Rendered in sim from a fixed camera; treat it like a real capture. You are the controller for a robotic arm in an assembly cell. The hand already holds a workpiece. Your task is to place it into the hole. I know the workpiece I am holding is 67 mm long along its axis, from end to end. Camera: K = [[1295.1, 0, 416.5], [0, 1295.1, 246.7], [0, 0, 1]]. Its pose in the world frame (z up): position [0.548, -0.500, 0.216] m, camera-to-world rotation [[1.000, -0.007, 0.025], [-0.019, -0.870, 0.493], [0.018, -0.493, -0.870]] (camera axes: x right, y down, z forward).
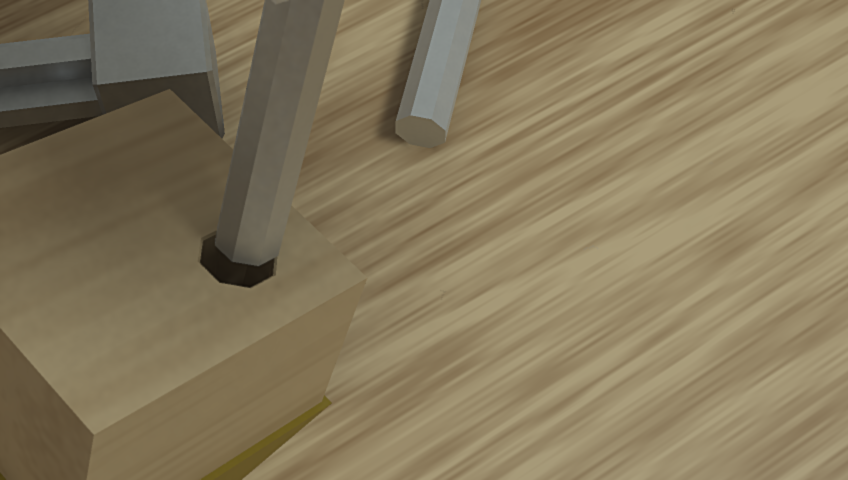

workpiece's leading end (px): (247, 241)
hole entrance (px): (238, 256)
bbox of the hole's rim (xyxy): [200, 228, 275, 285]
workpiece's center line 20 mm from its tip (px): (269, 146)
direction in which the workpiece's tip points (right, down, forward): [-0.25, 0.70, 0.67]
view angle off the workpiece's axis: 46°
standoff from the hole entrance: 0.0014 m
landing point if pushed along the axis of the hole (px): (246, 247)
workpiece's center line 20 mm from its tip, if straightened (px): (271, 150)
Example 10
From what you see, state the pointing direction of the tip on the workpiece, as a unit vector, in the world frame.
[-0.24, -0.27, -0.93]
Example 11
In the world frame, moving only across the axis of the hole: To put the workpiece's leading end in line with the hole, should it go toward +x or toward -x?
-x
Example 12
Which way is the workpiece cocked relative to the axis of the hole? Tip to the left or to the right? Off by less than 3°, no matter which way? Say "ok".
ok
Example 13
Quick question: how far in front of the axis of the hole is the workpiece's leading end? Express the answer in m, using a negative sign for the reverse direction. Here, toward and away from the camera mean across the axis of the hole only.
-0.0024
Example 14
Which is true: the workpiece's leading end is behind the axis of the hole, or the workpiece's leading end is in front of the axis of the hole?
behind
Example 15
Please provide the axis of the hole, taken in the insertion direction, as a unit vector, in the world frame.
[-0.25, -0.23, -0.94]
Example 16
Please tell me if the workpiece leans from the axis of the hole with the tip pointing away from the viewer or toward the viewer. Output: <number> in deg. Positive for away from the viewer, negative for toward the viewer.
-2
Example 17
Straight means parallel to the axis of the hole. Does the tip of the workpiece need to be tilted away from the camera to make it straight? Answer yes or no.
yes
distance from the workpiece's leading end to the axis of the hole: 0.0025 m
